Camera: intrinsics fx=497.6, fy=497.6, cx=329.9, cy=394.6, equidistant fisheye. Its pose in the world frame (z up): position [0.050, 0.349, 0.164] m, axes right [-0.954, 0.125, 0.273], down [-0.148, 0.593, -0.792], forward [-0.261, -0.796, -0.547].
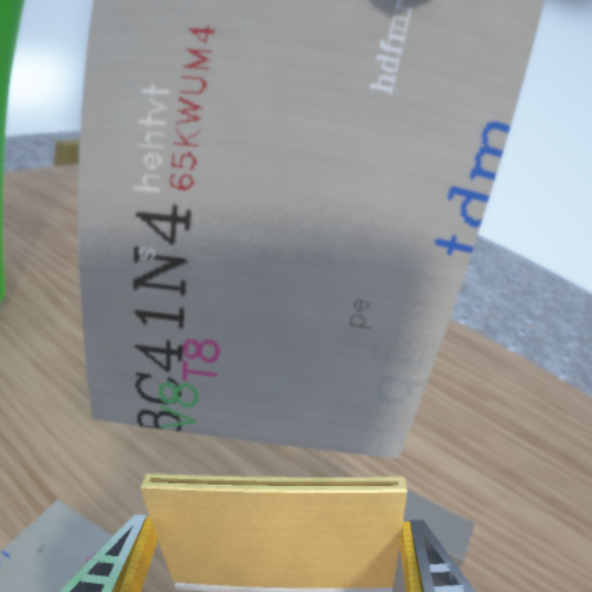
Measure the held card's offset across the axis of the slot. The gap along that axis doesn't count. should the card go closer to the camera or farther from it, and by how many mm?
farther from the camera, 11.1 mm
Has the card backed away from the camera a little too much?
No
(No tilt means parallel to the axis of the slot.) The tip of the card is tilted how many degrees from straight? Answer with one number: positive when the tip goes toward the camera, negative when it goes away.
-5°
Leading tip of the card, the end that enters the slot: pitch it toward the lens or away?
Toward the lens
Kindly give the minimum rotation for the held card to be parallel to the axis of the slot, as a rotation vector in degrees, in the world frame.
[4, 11, 0]
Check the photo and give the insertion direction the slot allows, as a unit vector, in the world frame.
[-0.27, 0.07, -0.96]
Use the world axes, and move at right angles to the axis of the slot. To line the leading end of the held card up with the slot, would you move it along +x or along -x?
-x
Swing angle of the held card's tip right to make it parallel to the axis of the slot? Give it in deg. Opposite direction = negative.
10
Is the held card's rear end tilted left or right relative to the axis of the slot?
Right
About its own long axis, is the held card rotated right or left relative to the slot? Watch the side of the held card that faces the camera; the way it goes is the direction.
Right
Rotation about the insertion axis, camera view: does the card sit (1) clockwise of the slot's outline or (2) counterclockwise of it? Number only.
2
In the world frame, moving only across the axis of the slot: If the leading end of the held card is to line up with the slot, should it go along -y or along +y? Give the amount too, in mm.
11.3 mm -y
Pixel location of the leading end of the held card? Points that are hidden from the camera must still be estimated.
(244, 439)
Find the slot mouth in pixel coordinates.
(270, 483)
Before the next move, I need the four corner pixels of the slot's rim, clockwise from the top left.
(154, 477), (394, 480), (394, 485), (152, 482)
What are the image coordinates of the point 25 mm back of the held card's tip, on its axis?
(261, 307)
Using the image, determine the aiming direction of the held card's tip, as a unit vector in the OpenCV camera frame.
[-0.19, 0.80, 0.57]
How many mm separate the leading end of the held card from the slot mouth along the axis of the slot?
20.8 mm
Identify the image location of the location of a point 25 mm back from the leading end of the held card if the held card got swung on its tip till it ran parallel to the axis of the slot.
(229, 301)
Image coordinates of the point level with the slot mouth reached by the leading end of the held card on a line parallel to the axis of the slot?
(256, 523)
